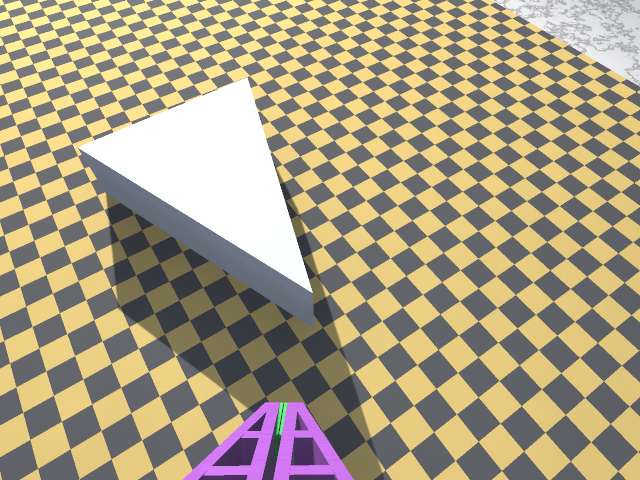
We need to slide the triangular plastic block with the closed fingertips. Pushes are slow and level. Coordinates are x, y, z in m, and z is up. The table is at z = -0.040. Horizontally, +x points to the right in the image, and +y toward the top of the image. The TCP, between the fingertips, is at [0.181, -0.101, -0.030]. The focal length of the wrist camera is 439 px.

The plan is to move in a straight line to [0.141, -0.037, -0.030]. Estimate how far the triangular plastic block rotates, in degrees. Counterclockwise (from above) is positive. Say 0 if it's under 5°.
0

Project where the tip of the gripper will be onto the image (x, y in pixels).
[181, 228]

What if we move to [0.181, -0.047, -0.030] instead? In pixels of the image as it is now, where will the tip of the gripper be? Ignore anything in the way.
[291, 252]

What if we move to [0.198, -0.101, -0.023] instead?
[347, 410]
